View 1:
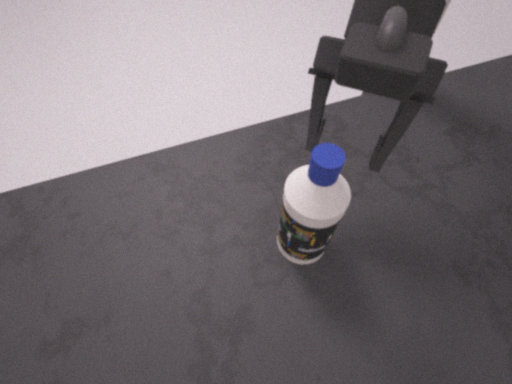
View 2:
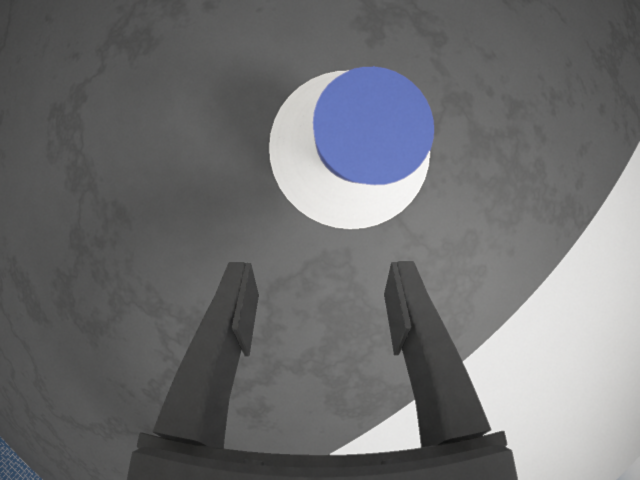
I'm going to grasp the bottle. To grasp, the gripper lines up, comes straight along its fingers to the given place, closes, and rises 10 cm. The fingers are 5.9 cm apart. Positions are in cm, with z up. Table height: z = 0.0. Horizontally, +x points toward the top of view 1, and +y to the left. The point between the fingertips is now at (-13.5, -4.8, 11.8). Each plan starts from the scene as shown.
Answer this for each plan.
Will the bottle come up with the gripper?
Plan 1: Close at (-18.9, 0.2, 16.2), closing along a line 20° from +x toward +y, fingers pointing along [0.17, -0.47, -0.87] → No
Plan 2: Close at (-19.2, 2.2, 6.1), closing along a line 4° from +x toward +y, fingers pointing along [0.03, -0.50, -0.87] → No
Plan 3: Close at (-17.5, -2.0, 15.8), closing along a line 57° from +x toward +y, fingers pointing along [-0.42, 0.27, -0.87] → Yes
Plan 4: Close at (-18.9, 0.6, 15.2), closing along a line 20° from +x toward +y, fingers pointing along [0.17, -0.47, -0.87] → No
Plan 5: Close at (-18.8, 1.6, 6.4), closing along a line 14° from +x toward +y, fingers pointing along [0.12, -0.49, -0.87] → No
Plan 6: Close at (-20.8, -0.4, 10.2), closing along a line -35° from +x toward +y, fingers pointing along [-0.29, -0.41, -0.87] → No
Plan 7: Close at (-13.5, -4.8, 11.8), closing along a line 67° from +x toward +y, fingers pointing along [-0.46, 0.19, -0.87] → No
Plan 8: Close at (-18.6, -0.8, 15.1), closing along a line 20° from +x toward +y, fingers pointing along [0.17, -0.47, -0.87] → Yes
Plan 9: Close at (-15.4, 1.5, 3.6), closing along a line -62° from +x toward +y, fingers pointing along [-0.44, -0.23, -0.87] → No
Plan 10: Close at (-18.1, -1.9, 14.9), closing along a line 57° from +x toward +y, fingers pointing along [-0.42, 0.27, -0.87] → Yes
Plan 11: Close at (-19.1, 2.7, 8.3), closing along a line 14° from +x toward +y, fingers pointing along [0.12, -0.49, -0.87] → No
